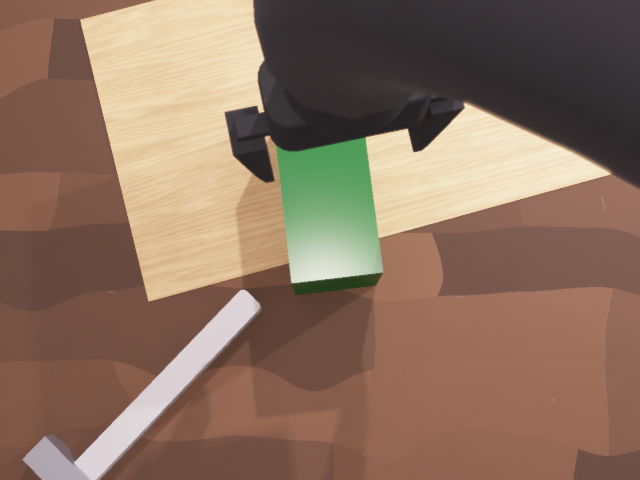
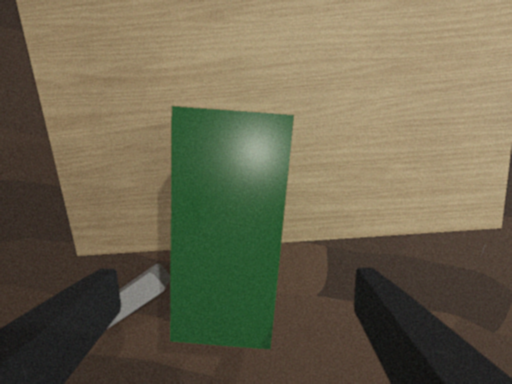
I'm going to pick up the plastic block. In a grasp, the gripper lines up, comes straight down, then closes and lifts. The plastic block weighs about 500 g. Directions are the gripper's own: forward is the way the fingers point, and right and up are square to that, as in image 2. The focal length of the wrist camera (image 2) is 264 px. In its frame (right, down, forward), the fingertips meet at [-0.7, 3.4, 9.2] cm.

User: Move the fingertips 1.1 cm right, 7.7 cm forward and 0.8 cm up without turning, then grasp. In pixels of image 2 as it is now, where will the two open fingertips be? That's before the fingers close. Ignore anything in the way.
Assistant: [200, 207] and [331, 206]

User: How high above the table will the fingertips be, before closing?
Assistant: 4.3 cm

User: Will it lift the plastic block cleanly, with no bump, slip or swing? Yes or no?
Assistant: No
